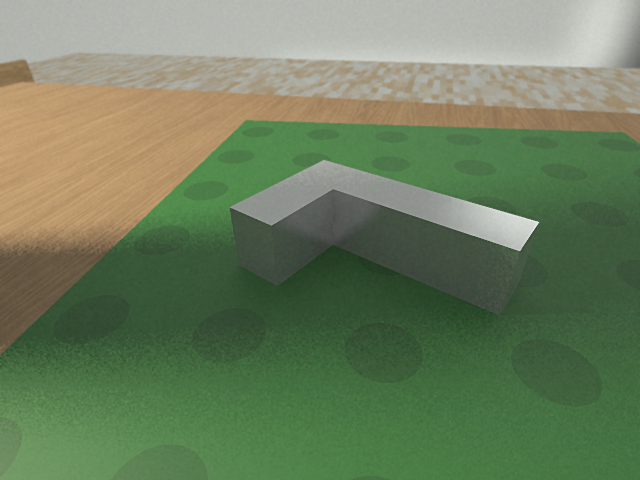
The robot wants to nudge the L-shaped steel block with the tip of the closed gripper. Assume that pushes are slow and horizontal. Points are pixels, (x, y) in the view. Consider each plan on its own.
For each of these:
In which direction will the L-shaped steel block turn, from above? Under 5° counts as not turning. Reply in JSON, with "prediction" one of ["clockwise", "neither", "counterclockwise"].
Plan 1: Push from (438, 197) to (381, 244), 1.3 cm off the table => {"prediction": "clockwise"}
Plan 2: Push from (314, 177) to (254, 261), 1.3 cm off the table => {"prediction": "counterclockwise"}
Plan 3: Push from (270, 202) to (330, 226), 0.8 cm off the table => {"prediction": "neither"}
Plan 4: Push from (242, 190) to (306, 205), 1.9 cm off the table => {"prediction": "neither"}
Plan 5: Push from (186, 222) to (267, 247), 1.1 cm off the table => {"prediction": "counterclockwise"}
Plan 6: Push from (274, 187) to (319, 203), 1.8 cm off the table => {"prediction": "neither"}
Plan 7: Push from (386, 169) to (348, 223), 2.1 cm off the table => {"prediction": "counterclockwise"}
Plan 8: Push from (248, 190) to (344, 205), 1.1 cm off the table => {"prediction": "clockwise"}
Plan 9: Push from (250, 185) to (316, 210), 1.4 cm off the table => {"prediction": "neither"}
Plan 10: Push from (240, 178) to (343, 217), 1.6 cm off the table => {"prediction": "neither"}
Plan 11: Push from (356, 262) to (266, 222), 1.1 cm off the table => {"prediction": "clockwise"}
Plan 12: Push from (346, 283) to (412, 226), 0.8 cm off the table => {"prediction": "counterclockwise"}
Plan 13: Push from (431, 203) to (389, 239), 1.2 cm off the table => {"prediction": "clockwise"}
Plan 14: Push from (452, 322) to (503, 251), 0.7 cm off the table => {"prediction": "counterclockwise"}
